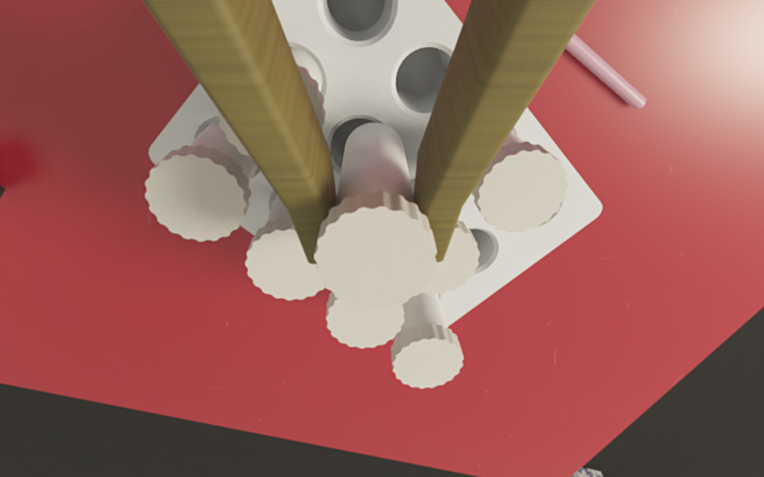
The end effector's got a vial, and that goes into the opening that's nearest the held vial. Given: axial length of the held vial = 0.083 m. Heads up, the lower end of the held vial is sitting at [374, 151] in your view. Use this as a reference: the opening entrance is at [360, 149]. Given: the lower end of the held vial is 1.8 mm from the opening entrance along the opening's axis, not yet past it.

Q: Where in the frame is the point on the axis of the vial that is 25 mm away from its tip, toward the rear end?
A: [374, 173]

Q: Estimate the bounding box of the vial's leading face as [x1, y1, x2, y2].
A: [348, 125, 400, 175]

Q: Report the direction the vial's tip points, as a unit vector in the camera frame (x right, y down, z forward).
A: [-0.03, -0.52, 0.86]

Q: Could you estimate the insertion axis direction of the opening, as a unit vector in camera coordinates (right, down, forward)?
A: [-0.08, -0.53, 0.85]

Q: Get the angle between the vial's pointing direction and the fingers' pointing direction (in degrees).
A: 67

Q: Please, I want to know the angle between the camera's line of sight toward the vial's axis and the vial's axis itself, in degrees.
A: 19

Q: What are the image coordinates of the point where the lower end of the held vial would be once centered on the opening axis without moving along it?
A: [360, 150]

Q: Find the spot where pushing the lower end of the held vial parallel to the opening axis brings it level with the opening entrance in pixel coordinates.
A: [374, 149]

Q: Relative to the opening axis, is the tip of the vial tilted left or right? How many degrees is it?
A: 3° right

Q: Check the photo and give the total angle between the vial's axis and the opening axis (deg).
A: 3
